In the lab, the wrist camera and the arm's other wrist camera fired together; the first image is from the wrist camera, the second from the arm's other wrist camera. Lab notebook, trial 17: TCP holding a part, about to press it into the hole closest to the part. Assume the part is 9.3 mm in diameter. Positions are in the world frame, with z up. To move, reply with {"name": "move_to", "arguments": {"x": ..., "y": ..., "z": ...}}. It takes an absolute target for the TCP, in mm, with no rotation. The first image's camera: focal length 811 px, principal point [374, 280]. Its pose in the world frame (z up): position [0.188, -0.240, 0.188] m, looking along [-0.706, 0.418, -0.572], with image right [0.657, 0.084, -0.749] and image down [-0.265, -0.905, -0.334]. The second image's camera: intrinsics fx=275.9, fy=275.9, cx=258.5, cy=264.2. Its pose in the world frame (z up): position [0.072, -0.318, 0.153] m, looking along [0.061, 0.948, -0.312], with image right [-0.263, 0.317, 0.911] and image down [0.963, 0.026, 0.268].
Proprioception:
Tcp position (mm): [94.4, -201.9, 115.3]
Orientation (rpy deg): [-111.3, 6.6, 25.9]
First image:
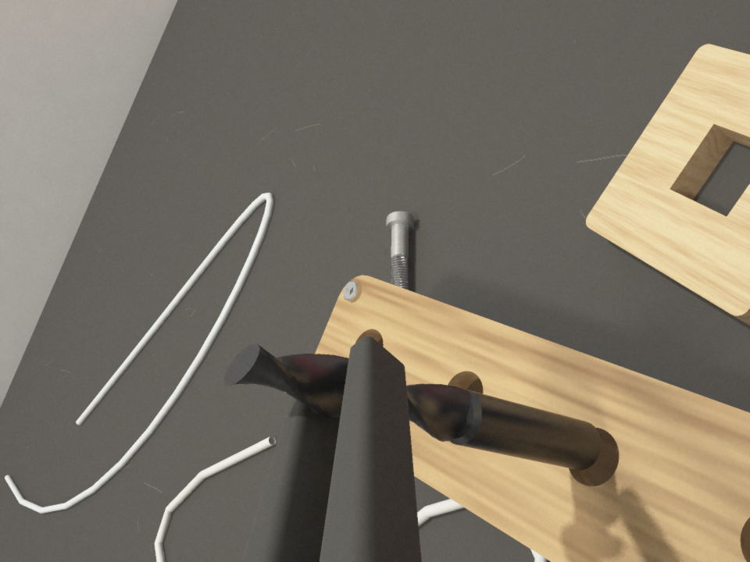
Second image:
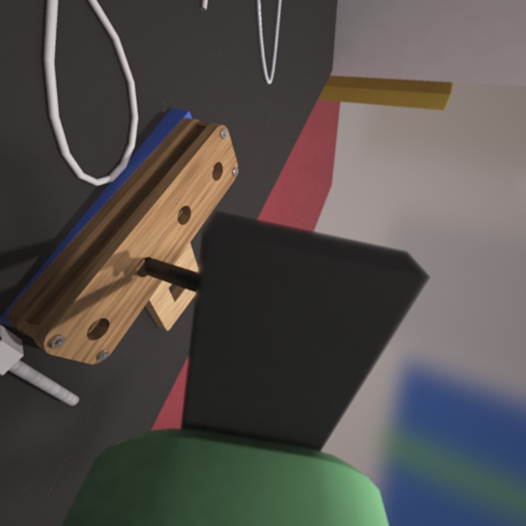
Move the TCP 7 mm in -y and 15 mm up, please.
{"name": "move_to", "arguments": {"x": 94.4, "y": -208.9, "z": 130.3}}
